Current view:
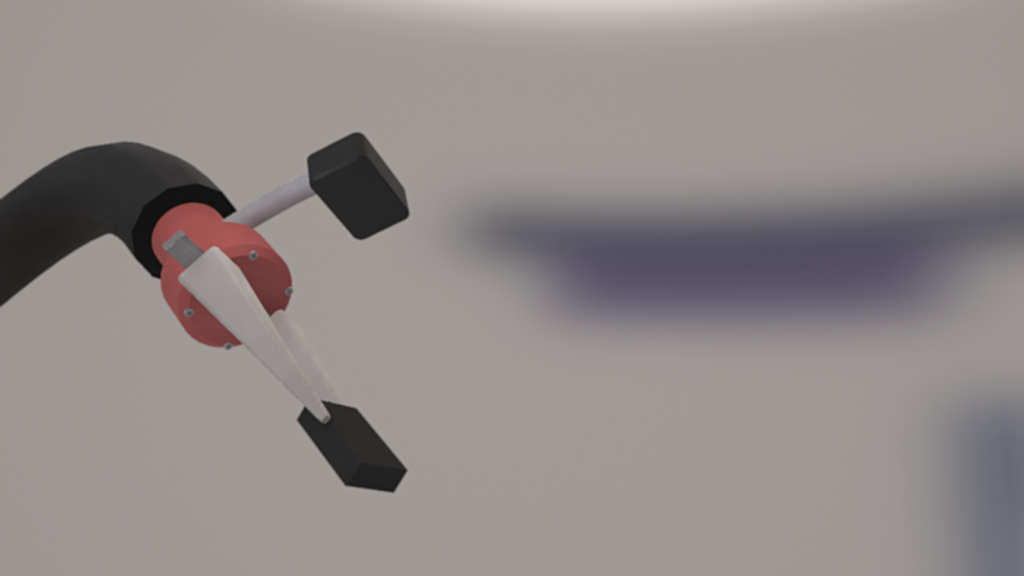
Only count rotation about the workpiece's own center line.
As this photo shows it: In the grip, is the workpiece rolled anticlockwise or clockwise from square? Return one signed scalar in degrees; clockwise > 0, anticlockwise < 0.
-23

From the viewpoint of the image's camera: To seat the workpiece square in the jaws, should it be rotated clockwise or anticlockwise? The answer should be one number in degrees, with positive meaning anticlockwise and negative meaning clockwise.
-23

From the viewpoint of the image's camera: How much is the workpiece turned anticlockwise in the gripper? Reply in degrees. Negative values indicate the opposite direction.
23

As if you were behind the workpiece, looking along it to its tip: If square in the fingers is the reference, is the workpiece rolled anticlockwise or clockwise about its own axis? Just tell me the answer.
clockwise
